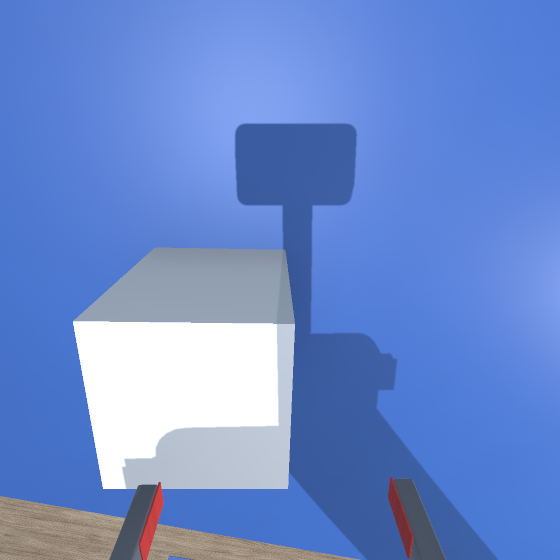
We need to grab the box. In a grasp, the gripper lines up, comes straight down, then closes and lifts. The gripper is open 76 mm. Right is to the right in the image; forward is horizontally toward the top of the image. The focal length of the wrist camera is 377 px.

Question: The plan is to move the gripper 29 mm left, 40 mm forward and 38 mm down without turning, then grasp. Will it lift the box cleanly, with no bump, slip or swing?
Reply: Yes
